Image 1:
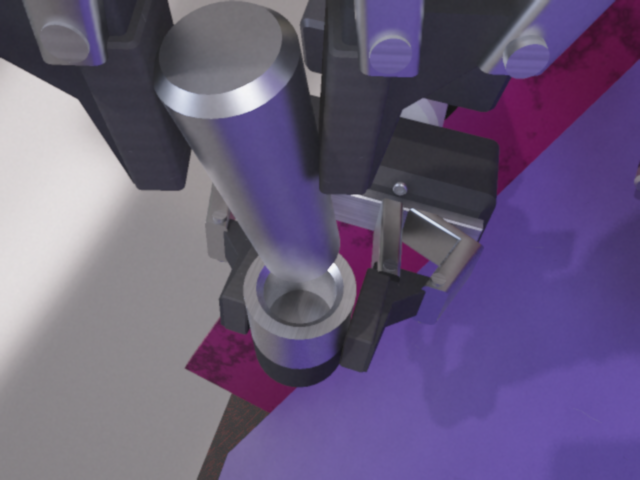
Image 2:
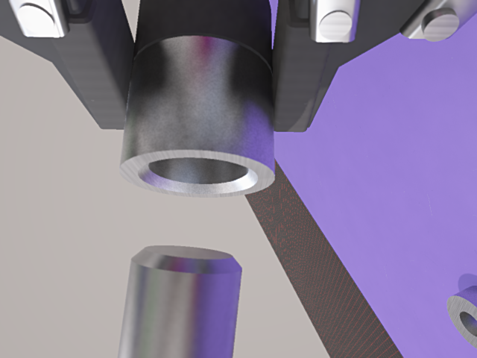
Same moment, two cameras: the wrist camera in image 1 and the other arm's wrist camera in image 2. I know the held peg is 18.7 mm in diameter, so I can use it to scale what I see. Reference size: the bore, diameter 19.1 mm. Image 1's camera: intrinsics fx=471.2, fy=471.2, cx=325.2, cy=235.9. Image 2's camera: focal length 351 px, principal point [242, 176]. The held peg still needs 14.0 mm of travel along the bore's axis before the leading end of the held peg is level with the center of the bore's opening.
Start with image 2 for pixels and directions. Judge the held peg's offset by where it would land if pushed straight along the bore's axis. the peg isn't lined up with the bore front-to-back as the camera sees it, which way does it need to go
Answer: back, away from the camera

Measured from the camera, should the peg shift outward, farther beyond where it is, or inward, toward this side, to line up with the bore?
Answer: Outward

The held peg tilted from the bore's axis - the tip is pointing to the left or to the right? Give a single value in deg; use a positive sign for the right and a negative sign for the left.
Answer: 3.9

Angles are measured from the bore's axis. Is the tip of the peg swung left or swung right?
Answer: It's swung right.

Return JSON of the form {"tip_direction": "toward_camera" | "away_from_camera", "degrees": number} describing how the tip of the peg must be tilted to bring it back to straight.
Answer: {"tip_direction": "away_from_camera", "degrees": 12.9}

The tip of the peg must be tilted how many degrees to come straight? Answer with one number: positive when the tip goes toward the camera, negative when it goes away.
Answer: -12.9°
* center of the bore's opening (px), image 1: [300, 286]
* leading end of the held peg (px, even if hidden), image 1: [301, 247]
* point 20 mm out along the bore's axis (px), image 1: [300, 243]
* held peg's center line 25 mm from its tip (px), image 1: [280, 195]
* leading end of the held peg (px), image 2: [189, 251]
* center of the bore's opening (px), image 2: [198, 178]
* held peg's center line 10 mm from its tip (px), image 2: [181, 311]
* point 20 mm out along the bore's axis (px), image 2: [193, 288]
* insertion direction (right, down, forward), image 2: [0.01, -0.95, 0.31]
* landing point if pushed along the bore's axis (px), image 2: [193, 174]
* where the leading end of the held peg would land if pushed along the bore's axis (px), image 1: [301, 276]
